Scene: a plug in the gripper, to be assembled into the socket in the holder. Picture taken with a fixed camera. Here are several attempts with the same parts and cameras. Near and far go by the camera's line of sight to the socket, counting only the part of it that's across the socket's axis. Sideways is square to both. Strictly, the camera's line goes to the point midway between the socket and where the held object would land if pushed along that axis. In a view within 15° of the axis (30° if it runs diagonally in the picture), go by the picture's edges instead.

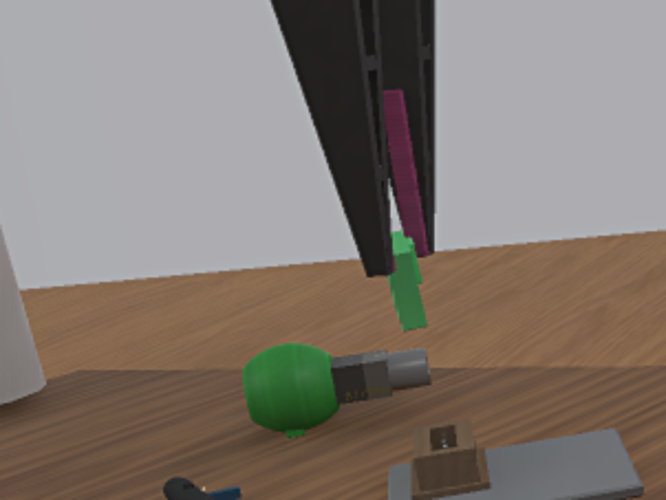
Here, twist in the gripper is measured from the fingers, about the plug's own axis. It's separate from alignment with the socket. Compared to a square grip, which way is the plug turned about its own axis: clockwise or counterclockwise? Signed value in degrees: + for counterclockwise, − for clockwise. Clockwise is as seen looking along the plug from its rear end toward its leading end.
24
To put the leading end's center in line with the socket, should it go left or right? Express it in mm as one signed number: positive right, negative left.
2.2
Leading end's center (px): [411, 317]
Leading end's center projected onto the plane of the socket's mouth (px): [433, 440]

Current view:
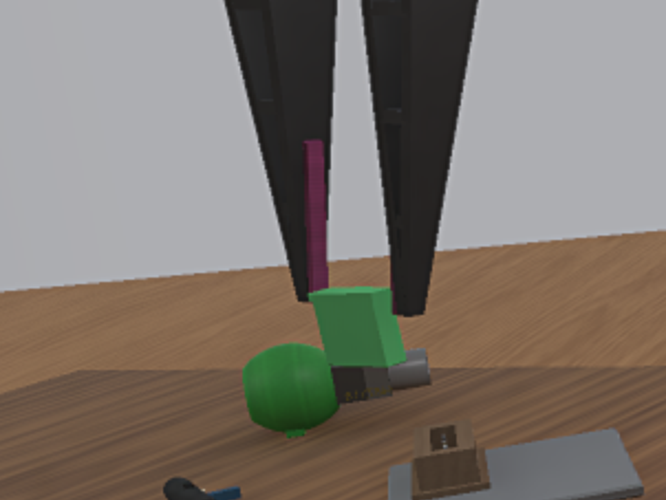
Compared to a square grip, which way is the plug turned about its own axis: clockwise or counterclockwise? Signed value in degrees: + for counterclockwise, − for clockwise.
-7
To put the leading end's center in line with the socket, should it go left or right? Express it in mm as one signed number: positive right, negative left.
13.9
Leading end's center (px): [367, 363]
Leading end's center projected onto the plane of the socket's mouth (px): [381, 438]

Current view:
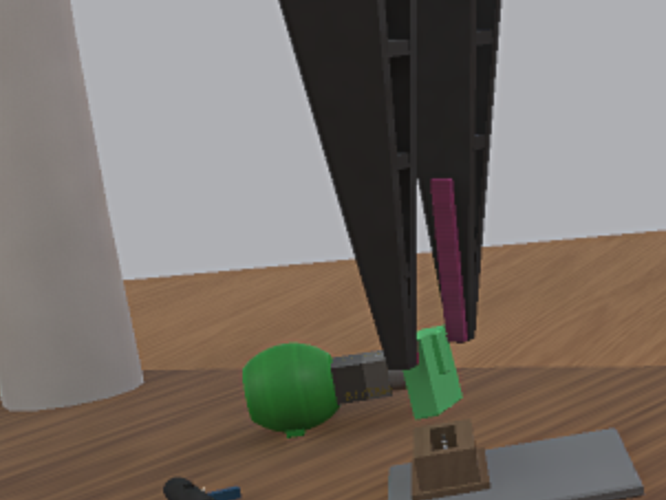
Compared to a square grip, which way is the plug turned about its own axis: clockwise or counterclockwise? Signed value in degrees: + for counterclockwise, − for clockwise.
13
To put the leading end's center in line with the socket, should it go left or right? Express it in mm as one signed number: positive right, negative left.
-0.4
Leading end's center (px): [439, 409]
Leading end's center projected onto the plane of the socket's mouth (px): [446, 446]

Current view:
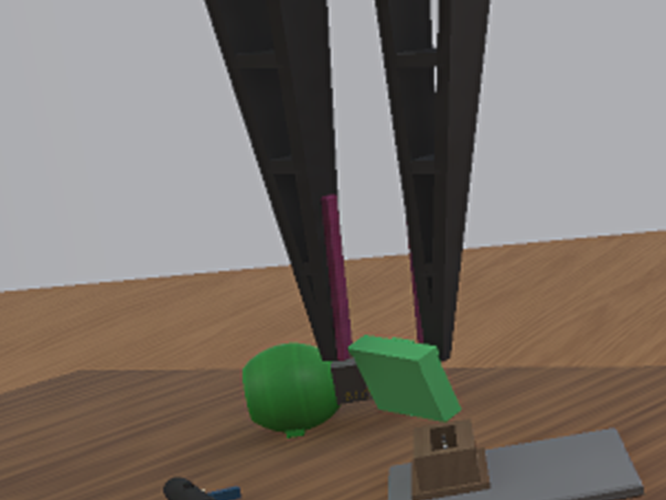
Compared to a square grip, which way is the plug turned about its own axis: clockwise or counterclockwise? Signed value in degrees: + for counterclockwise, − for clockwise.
-25
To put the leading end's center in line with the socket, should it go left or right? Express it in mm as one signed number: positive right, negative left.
4.1
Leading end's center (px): [420, 410]
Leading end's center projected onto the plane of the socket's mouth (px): [424, 436]
